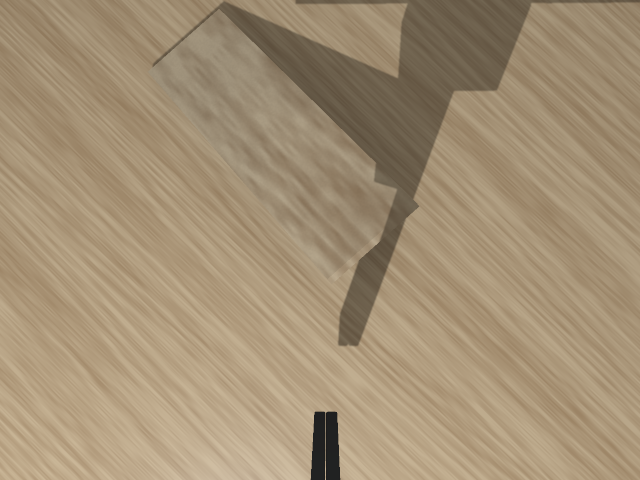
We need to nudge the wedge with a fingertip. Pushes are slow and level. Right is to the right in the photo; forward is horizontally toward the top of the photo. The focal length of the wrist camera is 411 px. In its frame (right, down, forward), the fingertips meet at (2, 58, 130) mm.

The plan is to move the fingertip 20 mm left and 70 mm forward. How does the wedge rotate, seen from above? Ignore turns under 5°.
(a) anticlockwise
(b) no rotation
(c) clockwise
b
